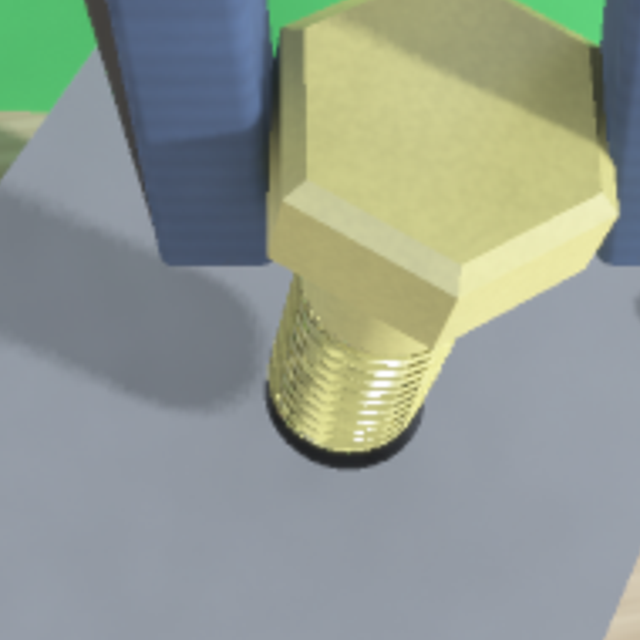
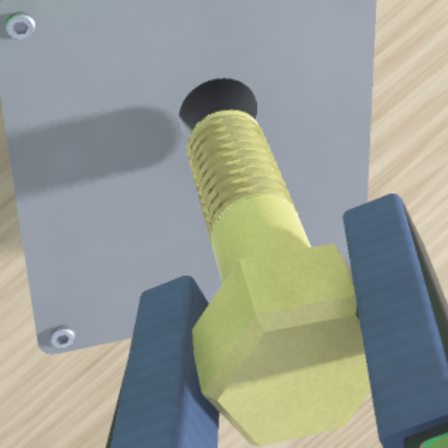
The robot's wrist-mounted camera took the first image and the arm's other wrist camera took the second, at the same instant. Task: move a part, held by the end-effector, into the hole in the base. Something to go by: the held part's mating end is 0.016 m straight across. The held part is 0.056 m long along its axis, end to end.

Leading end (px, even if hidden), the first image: (345, 379)
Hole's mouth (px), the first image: (345, 392)
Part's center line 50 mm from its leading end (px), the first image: (438, 146)
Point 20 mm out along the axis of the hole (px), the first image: (378, 314)
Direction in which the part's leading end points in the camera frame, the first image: [-0.20, 0.46, 0.87]
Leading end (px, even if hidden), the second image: (224, 141)
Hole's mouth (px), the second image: (218, 113)
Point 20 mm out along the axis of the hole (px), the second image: (239, 171)
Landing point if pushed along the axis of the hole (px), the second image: (217, 121)
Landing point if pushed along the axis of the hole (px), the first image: (334, 405)

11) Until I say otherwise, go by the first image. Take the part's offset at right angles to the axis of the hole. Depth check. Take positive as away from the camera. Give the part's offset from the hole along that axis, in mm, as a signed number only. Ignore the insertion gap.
-1.9

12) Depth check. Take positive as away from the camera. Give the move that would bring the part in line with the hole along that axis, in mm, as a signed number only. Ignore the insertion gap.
+1.9

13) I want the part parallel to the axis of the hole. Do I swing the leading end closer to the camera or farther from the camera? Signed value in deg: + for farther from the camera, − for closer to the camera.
-1

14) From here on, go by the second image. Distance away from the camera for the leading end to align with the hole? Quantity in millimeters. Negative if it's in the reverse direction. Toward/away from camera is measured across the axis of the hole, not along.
-1.8

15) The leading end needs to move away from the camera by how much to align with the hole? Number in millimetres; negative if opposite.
-1.8
